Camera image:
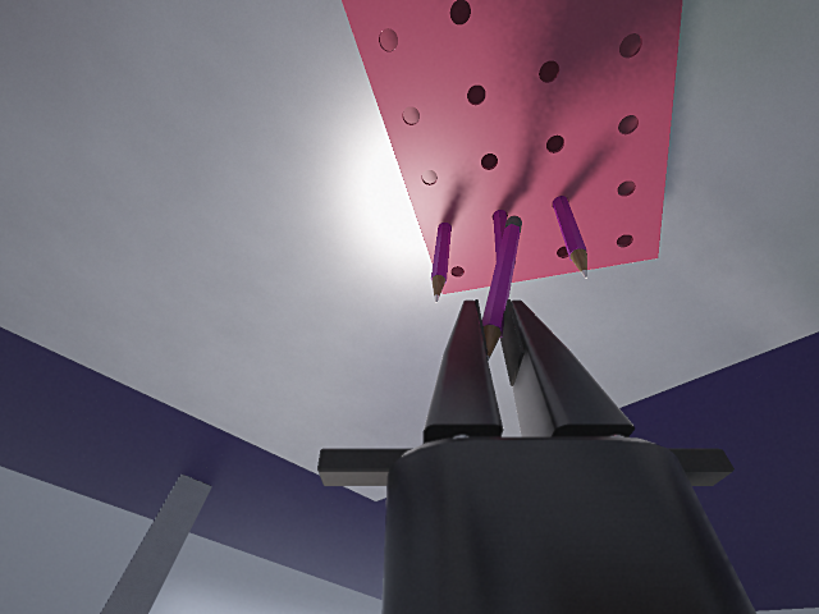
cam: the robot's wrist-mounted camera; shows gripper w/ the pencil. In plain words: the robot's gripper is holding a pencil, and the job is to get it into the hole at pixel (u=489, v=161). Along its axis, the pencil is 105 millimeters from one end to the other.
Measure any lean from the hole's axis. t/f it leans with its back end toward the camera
true

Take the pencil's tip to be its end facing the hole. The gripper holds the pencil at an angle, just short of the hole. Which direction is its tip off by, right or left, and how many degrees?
Right, 9 degrees

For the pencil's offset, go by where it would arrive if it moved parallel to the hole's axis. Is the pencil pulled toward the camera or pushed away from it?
pushed

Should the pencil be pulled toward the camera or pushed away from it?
pulled

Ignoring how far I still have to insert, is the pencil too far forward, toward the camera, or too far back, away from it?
It's too far back.

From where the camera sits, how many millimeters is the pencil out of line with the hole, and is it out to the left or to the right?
8.9 mm, to the right
